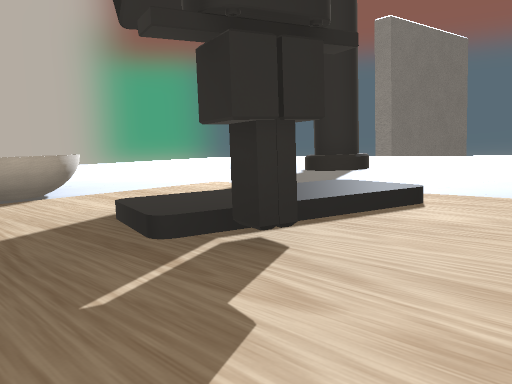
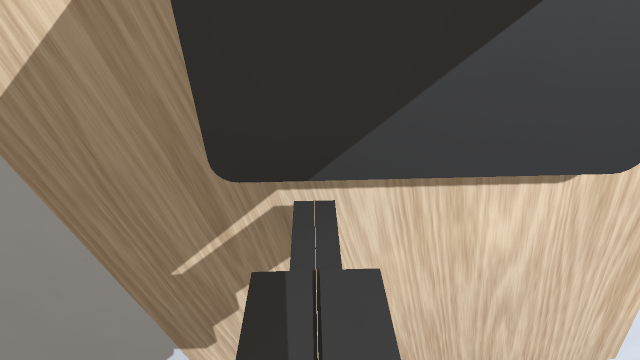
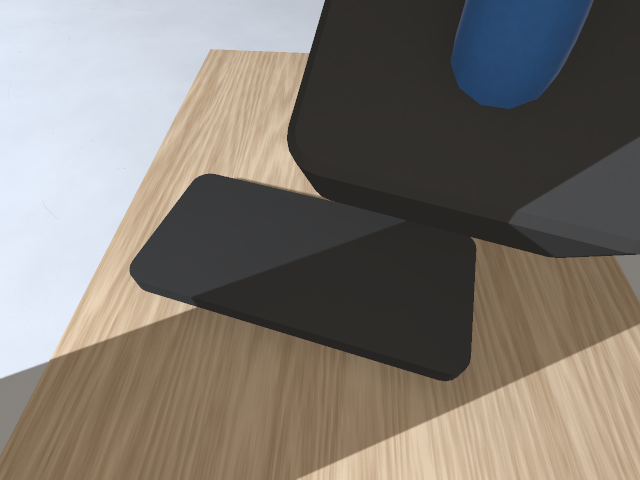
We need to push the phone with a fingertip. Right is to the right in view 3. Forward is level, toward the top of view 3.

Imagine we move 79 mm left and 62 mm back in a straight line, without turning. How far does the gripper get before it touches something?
About 15 mm
